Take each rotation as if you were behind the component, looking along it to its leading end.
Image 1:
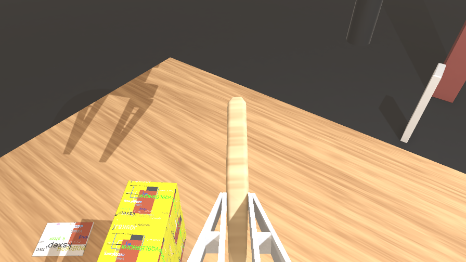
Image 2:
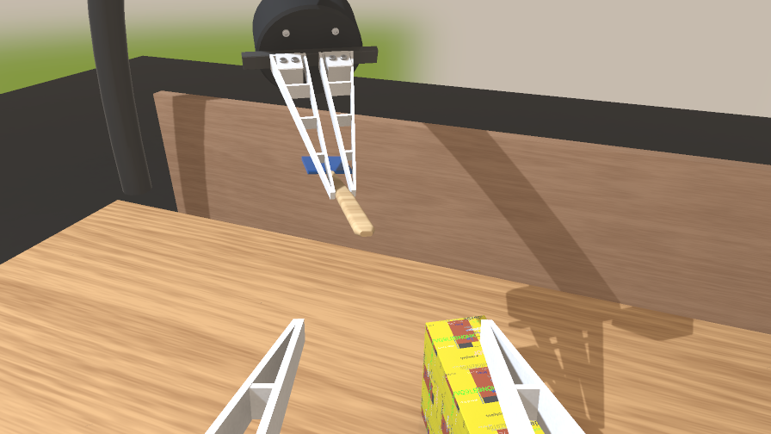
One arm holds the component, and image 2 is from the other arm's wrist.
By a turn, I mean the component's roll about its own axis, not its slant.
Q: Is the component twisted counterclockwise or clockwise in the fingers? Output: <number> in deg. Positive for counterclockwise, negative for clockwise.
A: +5
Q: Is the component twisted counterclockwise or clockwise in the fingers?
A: counterclockwise
